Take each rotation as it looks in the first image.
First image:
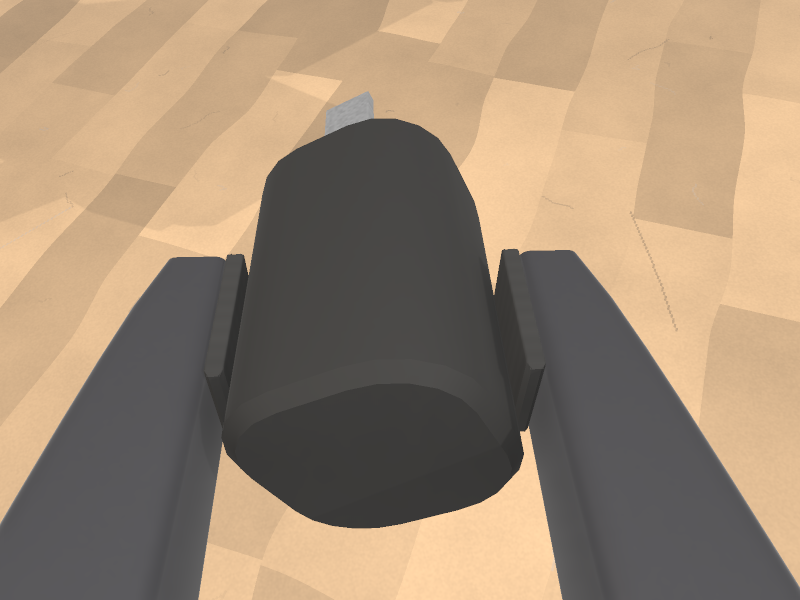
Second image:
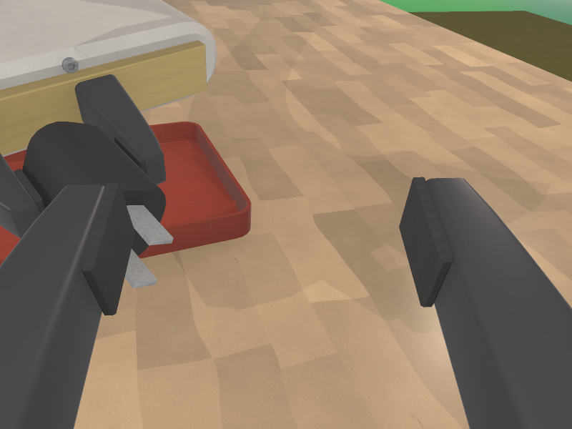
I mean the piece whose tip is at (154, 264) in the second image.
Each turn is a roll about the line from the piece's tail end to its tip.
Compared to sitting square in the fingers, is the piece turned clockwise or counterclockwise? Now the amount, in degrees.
26 deg counterclockwise
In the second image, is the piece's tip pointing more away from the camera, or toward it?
Toward
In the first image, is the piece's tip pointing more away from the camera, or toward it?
Away
